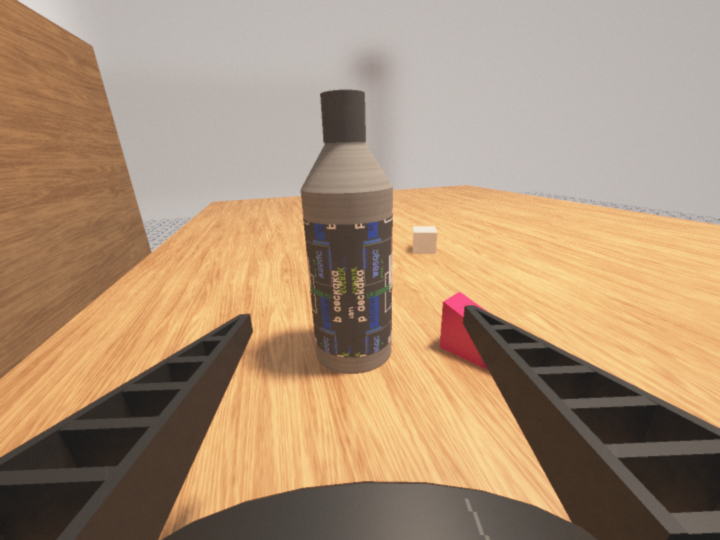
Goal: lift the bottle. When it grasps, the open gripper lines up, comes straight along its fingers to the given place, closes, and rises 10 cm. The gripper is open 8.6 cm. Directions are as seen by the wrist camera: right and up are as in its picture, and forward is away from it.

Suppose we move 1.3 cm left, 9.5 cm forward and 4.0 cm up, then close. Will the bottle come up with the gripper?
Yes

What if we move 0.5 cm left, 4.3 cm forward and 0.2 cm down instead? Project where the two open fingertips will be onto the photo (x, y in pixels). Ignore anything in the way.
(270, 312) and (428, 306)

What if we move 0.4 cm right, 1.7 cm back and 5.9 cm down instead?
(246, 501) and (492, 489)
